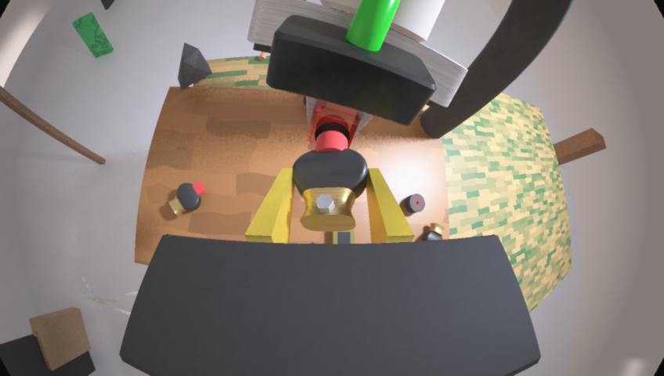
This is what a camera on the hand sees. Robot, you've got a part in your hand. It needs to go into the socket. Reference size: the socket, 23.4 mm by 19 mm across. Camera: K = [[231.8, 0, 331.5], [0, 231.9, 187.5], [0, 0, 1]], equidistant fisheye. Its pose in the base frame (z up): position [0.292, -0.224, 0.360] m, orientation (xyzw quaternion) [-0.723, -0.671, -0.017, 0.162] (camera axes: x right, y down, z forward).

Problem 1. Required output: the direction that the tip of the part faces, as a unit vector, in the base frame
[-0.93, 0.20, -0.31]
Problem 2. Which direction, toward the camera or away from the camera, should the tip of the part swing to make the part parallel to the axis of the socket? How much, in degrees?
16° away
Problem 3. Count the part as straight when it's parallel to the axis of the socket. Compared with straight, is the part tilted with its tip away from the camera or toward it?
It's tilted with its tip toward the camera.
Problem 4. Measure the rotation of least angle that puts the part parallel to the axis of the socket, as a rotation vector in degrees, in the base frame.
[-3, -16, -2]
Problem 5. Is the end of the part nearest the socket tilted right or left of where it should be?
right
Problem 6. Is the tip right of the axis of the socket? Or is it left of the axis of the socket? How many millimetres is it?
0.2 mm left
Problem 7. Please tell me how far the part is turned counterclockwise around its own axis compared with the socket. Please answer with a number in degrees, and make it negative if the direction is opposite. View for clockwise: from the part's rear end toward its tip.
22
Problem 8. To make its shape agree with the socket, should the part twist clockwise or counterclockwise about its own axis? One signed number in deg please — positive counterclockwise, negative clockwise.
-22
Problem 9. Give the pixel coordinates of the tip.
(331, 141)
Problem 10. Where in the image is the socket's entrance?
(332, 137)
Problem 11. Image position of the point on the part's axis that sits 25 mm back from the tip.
(330, 172)
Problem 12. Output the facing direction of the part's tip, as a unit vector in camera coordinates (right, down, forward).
[0.03, -0.85, 0.52]
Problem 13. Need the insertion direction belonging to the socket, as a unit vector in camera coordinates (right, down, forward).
[0.00, -0.68, 0.74]
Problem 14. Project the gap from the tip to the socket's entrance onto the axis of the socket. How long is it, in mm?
3.0 mm
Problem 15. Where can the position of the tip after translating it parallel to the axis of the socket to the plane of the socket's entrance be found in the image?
(331, 139)
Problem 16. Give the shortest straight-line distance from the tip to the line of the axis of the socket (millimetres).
1.1
